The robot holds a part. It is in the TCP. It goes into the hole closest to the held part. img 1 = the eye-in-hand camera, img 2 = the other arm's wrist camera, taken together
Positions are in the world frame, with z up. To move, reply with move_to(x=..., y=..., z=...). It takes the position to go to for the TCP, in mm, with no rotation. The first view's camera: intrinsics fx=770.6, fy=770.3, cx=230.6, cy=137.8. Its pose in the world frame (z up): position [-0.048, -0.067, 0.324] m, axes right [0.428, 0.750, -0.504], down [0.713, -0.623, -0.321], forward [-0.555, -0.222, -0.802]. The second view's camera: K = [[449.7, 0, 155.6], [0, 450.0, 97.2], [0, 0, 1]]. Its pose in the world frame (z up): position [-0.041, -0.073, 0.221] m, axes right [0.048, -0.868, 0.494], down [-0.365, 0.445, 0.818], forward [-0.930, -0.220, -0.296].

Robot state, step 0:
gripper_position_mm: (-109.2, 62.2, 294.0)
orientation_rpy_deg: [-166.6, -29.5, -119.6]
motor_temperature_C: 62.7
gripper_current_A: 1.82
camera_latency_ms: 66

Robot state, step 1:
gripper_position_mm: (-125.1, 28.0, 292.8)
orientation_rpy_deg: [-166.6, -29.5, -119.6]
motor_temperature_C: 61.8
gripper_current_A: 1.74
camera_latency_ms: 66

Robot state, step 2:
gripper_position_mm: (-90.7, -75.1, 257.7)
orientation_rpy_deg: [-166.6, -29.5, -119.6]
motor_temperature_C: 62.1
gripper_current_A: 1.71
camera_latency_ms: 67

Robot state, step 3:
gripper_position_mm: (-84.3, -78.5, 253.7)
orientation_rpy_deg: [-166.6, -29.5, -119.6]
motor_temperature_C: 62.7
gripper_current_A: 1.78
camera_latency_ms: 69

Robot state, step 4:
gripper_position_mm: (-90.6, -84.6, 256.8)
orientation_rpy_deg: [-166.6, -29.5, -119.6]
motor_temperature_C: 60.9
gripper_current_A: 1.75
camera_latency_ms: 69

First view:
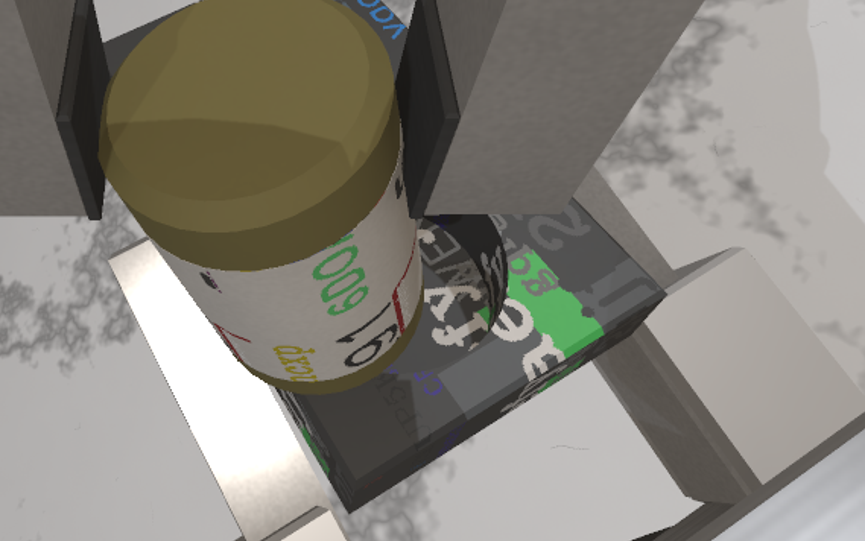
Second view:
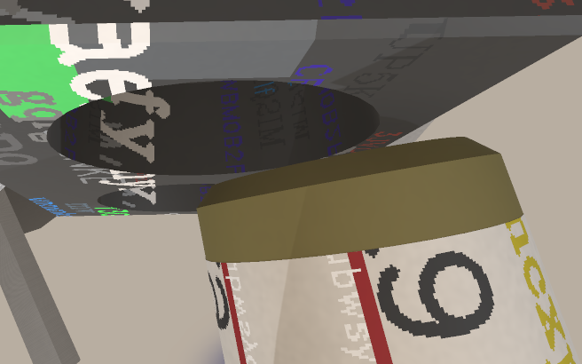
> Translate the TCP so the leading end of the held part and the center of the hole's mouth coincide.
move_to(x=-92.4, y=-75.0, z=248.0)

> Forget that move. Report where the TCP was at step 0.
(-109.2, 62.2, 294.0)
